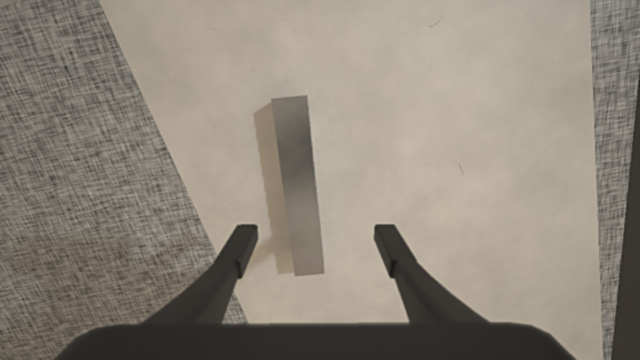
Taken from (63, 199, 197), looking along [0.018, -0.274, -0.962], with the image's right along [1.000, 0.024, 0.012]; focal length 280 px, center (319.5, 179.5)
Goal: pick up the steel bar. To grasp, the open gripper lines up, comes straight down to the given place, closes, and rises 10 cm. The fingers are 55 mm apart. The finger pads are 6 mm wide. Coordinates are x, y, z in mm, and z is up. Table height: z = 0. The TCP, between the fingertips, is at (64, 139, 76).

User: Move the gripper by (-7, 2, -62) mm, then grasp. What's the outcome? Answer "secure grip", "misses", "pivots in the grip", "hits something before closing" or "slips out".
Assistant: secure grip

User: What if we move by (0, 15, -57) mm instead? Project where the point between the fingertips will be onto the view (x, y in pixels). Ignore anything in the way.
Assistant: (316, 171)

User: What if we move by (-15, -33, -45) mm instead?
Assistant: (292, 246)

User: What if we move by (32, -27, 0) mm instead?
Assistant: (378, 282)

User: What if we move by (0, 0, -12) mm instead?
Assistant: (315, 221)
